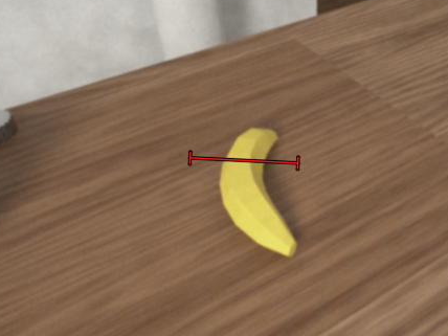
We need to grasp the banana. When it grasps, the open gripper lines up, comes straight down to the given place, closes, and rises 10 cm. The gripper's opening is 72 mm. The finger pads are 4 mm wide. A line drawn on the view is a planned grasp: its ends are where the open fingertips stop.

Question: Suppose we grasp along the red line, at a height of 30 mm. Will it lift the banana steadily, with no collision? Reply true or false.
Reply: false
